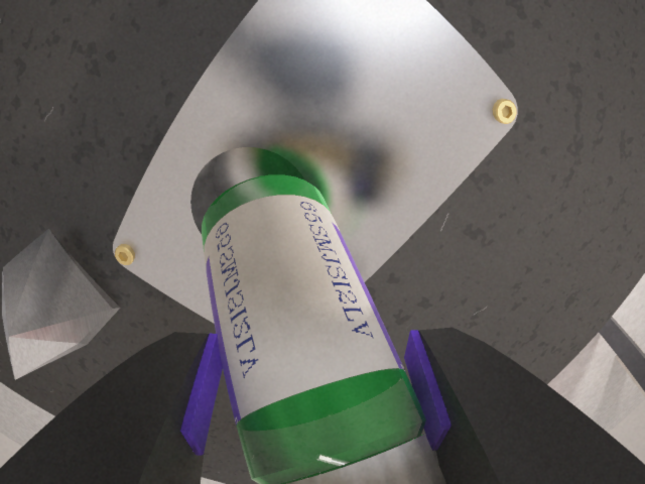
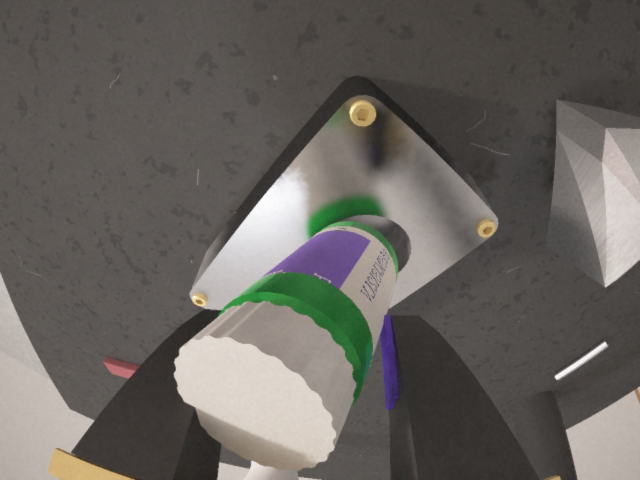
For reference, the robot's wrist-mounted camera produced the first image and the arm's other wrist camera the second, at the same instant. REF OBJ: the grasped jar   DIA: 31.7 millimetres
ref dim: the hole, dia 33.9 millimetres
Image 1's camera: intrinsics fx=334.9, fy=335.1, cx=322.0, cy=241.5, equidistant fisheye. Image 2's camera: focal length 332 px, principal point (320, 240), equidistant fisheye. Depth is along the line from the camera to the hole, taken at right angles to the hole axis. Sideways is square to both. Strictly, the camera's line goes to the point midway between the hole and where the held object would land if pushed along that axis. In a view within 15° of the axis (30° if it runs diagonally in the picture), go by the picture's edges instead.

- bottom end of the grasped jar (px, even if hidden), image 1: (263, 220)
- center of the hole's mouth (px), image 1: (250, 208)
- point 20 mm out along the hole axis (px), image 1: (235, 244)
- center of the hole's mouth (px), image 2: (364, 253)
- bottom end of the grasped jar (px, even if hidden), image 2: (352, 265)
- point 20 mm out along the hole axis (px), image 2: (368, 296)
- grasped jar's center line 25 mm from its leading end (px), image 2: (330, 297)
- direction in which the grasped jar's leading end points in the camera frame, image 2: [0.32, -0.28, 0.91]
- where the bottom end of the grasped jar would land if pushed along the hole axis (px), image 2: (351, 252)
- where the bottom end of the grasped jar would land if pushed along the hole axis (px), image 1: (266, 210)
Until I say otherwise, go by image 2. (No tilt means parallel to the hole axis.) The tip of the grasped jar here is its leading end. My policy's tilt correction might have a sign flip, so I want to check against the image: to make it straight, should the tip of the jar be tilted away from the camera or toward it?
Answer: The tip should be tilted toward the camera.
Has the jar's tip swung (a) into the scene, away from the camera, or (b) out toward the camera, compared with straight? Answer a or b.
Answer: a
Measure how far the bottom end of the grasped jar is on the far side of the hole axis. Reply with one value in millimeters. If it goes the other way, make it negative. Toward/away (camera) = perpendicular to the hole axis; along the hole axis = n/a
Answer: -1
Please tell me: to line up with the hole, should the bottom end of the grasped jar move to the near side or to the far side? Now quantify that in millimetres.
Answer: 1 mm to the far side
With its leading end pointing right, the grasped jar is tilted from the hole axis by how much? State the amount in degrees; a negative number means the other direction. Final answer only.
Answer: 14
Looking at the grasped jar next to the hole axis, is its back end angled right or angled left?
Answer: left
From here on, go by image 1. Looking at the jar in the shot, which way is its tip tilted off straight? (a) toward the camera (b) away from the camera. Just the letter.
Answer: a
